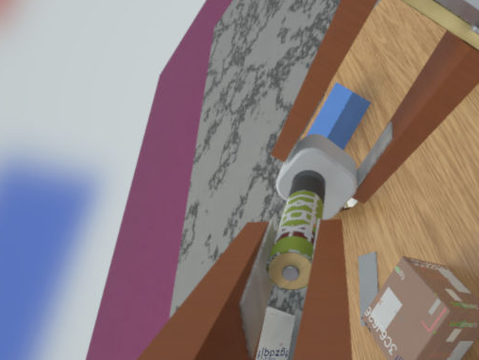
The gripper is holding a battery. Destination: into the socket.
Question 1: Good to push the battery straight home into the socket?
Yes. It's lined up and straight, so push it straight in.
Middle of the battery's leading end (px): (308, 190)
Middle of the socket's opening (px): (309, 185)
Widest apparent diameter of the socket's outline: 35 px
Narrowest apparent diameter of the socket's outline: 31 px
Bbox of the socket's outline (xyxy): [291, 169, 326, 201]
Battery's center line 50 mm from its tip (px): (291, 271)
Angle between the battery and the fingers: 0°
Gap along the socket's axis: 4.7 mm
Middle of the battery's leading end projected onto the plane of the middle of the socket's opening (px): (309, 185)
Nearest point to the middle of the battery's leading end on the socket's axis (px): (307, 190)
